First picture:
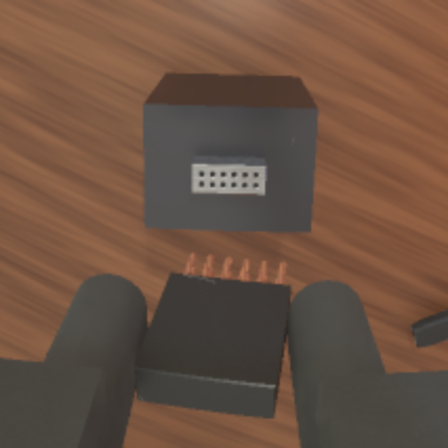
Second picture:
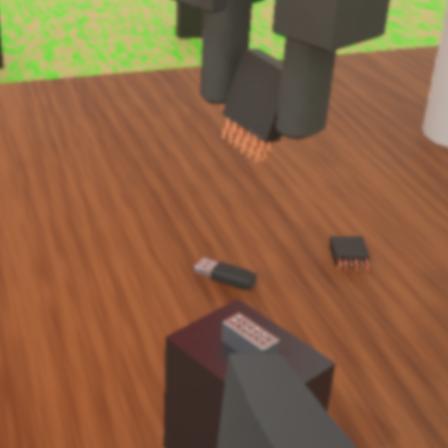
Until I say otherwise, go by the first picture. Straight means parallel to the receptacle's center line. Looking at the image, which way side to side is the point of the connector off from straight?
Right
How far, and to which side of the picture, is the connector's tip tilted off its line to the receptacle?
9° to the right
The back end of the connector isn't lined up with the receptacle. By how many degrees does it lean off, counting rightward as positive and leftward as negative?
-9°
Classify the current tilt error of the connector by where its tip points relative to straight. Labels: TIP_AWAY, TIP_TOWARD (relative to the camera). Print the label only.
TIP_TOWARD
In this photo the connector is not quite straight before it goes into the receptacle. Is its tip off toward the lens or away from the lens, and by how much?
Toward the lens, 12°
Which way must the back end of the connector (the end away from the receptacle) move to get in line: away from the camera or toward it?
Toward it
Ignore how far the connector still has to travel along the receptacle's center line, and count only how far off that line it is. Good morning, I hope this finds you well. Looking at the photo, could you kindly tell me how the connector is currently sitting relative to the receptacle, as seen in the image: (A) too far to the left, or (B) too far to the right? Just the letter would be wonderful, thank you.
B
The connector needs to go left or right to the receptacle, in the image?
Left
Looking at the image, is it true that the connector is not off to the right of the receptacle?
No
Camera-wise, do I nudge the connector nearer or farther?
farther
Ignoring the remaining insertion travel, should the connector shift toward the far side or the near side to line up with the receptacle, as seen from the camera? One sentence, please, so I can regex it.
It should shift toward the far side.
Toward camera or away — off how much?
10.3 mm toward the camera.
